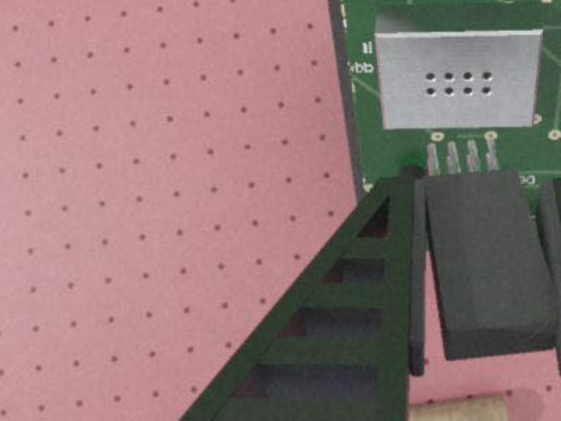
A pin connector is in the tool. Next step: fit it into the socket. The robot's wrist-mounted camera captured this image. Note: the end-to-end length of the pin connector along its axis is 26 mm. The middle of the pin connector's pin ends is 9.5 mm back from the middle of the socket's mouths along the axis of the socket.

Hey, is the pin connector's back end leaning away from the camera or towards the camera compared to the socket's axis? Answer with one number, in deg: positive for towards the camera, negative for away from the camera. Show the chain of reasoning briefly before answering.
Leading end at (460, 150)
20 mm back along its center line: (490, 284)
If it were straight, that would be at (466, 284)
The difference has a component of 2.0 px away from the camera
At about 5.65 px/mm, that's 2.0 / 5.65 = 0.4 mm
Its back end leans asin(0.4 / 20) = 1° that way, so its leading end points towards the camera
Answer: -1
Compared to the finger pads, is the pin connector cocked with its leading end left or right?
left
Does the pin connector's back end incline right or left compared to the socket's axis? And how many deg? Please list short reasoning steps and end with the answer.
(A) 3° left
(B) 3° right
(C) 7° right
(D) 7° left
Leading end at (460, 150)
20 mm back along its center line: (490, 284)
If it were straight, that would be at (466, 284)
The difference has a component of 23.4 px right
At about 9.58 px/mm, that's 23.4 / 9.58 = 2.4 mm
Its back end leans asin(2.4 / 20) = 7° that way, so its leading end points left
Answer: C
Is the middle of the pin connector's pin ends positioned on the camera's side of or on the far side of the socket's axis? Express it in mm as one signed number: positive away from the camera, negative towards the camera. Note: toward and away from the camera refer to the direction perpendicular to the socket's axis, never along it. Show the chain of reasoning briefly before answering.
Leading end at (460, 150), socket at (458, 84)
Gap along the axis ≈ 9.5 mm
Pushed straight in, it lands at (458, 103)
Its miss has a component of 18.9 px away from the camera
Scale that way ≈ 5.65 px/mm
Offset = 18.9 / 5.65 = 3.3 mm
Answer: +3.3
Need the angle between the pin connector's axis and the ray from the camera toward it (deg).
46
